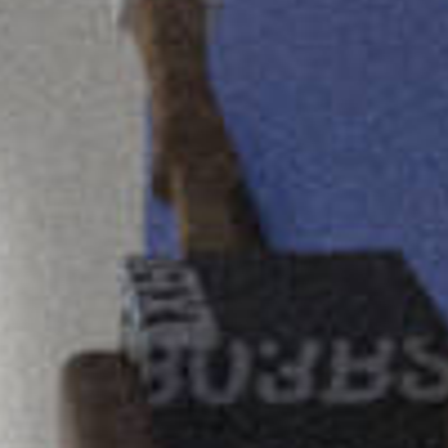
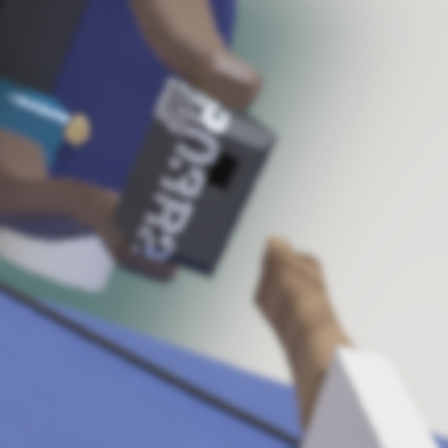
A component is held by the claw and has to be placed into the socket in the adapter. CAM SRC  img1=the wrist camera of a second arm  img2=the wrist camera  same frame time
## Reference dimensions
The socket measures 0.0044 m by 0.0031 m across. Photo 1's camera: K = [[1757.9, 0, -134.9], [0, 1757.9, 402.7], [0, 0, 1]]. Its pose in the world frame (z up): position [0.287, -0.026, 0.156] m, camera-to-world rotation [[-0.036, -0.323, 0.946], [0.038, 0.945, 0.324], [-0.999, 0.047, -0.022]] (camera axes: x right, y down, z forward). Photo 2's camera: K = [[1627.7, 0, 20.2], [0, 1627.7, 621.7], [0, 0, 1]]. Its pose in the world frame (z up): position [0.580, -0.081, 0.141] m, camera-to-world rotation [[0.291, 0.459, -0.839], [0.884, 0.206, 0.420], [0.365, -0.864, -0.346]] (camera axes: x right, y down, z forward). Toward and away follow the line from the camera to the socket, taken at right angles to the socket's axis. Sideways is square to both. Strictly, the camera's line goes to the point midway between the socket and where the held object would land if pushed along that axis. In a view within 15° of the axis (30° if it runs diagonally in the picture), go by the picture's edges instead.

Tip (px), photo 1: (206, 243)
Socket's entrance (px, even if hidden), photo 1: (203, 319)
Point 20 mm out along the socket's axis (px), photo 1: (165, 215)
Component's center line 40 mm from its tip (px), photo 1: (172, 38)
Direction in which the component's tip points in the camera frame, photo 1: [-0.07, 0.58, -0.81]
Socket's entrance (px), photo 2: (221, 172)
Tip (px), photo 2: (274, 252)
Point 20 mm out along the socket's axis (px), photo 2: (268, 217)
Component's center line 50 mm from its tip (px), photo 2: (351, 428)
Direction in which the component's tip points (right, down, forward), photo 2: [0.01, -0.48, 0.88]
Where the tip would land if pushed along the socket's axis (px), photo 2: (227, 205)
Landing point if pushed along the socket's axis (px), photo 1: (249, 349)
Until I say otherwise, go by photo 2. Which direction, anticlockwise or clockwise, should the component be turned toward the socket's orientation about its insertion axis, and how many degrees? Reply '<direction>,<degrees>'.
clockwise,9
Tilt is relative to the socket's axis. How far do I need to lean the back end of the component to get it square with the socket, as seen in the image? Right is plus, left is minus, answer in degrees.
9°
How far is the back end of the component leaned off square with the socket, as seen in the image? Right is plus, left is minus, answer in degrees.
-9°
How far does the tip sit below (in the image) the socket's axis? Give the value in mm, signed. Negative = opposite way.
+3.9
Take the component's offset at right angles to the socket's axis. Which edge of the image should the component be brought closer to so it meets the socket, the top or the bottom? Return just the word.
top
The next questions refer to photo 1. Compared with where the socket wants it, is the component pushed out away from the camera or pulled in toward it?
Pushed out
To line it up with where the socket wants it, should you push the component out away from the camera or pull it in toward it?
Pull in
